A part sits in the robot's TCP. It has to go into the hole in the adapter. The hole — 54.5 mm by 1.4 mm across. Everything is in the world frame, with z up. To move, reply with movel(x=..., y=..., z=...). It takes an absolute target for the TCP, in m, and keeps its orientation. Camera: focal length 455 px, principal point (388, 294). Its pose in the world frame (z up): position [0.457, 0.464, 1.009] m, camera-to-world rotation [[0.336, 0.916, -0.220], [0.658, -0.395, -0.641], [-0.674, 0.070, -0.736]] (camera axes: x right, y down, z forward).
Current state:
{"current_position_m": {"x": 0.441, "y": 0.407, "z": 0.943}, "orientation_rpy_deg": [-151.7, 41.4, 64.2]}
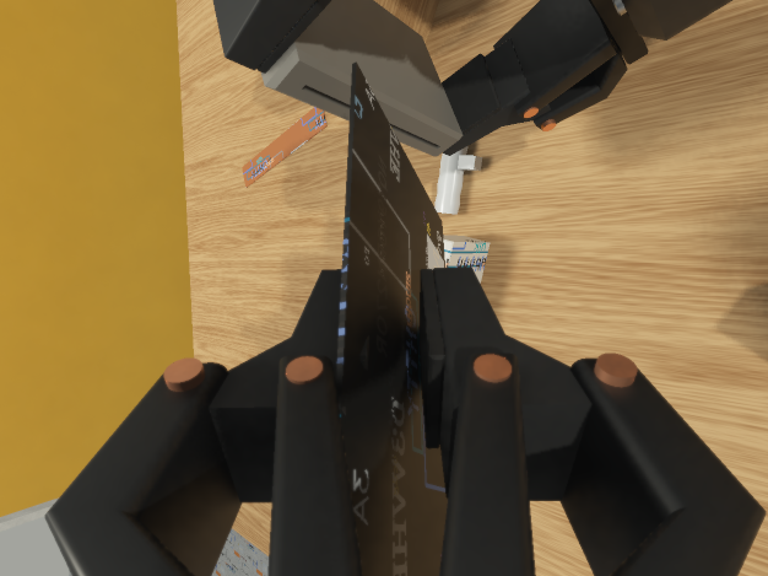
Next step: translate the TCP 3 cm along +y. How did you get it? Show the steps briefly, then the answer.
Now at {"x": 0.441, "y": 0.407, "z": 0.943}
Move by {"x": 0.000, "y": 0.030, "z": 0.000}
x: 0.441 + 0.000 = 0.441
y: 0.407 + 0.030 = 0.437
z: 0.943 + 0.000 = 0.943
Answer: movel(x=0.441, y=0.437, z=0.943)

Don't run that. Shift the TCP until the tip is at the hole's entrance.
movel(x=0.423, y=0.399, z=0.935)
